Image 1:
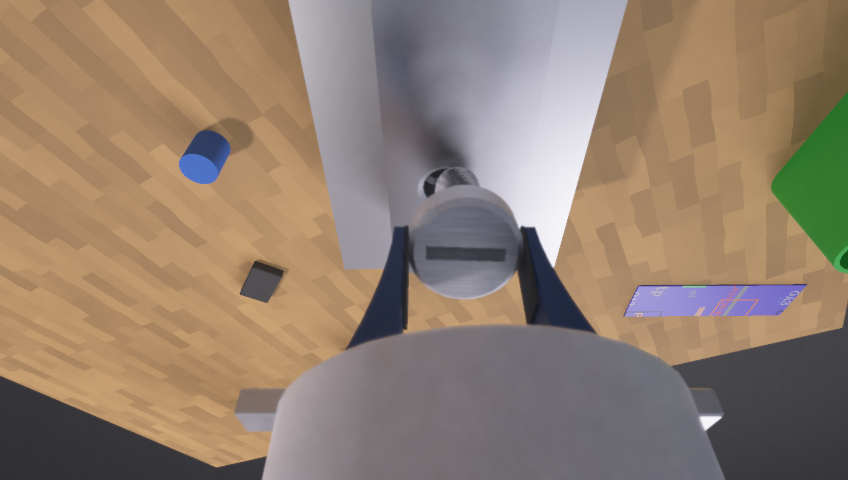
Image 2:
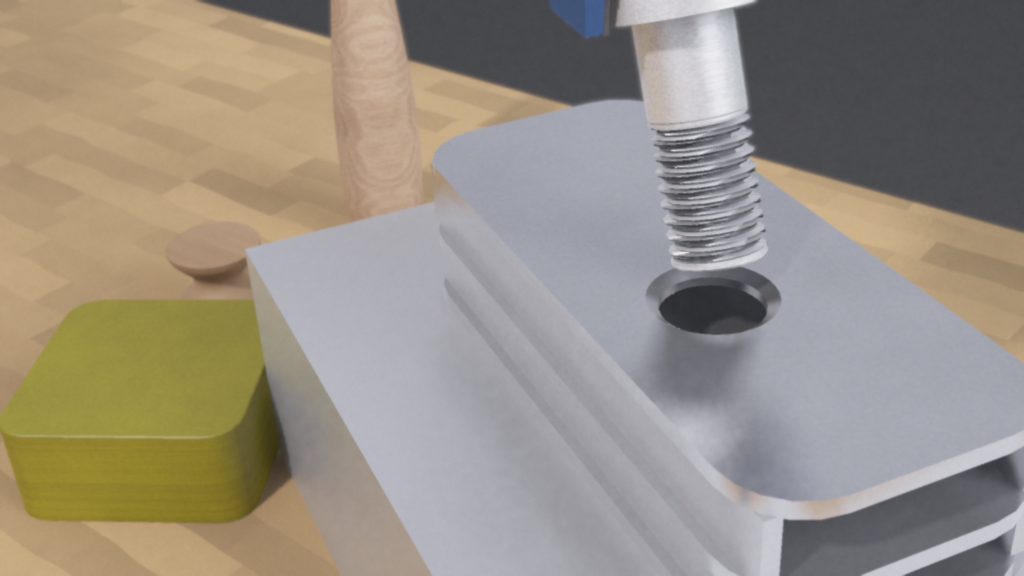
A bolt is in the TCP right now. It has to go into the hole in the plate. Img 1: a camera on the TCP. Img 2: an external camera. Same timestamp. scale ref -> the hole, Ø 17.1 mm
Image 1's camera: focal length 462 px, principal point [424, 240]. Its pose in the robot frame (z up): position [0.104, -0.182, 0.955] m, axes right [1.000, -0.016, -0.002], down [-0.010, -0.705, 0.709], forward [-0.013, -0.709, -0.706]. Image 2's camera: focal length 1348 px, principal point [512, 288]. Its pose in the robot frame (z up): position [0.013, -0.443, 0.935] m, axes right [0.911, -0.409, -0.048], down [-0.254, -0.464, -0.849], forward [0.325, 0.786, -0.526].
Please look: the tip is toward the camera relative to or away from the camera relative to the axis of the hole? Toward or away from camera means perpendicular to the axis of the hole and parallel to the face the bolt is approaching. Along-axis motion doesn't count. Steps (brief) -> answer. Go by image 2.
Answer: Image 2: tip at [719, 258], hole at [712, 297]
Image 1: tip at [457, 187], hole at [446, 189]
Let g be the gap along the axis, d the offset away from image 2's camera, and s the offset to the right in image 2
s ≈ 0.8 mm
In image 2 it looks 6.3 mm out along the axis: 0.85 g + 0.53 d = 6.3
In image 1 it looks -0.7 mm out along the axis: 0.63 g - 0.63 d + 0.46 s = -0.7
Solving: g = 3.9 mm, d = 5.6 mm
So: away

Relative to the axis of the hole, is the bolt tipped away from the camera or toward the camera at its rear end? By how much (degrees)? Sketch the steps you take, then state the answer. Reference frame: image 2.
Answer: If it were straight, the bolt would be seen about 59° from end-on
It's seen about 75° from end-on
Its rear end leans 75 - 59 = 16° away from the camera, so its tip points toward the camera
So: away, 16 degrees
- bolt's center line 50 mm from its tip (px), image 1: [465, 253]
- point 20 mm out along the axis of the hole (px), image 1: [448, 227]
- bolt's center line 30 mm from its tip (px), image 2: [690, 71]
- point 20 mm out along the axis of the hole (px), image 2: [716, 184]
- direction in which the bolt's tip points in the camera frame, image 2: [0.19, 0.95, 0.25]
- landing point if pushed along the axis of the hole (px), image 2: [718, 278]
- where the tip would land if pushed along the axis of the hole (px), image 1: [456, 180]

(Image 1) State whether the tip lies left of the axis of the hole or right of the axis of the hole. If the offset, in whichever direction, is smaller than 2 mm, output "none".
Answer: right

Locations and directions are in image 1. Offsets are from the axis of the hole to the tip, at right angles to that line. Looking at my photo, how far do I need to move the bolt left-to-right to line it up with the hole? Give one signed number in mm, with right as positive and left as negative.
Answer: -4.0 mm

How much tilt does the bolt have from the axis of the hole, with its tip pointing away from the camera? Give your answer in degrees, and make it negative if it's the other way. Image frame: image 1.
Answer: 19
